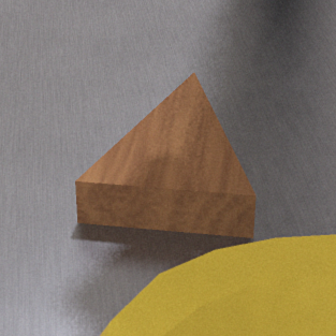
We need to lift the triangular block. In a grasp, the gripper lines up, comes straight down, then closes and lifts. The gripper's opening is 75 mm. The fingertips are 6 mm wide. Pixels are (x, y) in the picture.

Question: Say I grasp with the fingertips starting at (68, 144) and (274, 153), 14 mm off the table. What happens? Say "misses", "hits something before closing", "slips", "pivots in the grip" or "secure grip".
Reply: secure grip
